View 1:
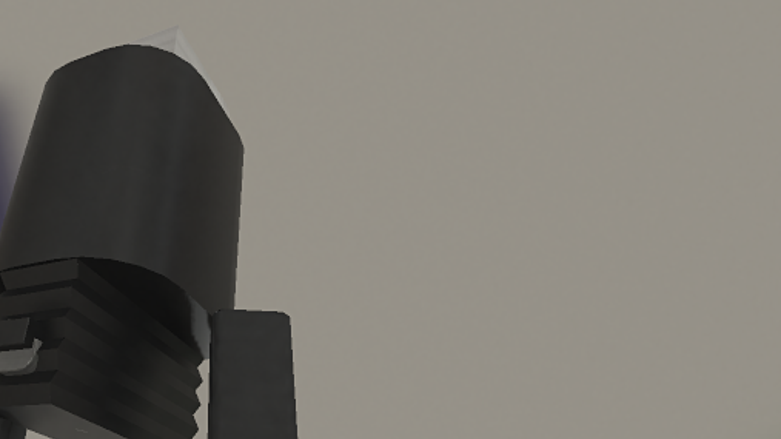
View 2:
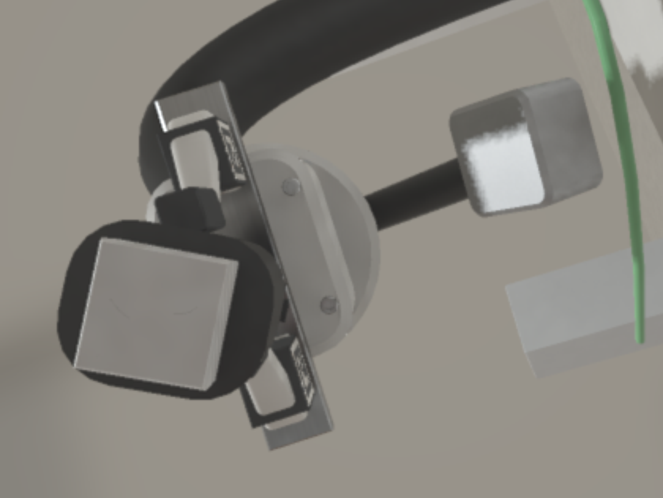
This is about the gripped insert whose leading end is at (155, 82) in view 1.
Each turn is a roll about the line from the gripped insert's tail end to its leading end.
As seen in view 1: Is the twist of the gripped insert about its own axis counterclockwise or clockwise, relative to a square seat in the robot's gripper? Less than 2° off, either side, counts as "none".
counterclockwise

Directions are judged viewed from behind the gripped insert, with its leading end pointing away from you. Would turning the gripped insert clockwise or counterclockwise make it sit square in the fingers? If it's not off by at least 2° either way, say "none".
clockwise

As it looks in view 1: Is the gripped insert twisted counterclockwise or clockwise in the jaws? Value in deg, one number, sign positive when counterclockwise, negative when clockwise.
29

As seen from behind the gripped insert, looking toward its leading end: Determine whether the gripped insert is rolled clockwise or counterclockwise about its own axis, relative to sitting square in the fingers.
counterclockwise

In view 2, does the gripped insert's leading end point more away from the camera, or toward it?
toward
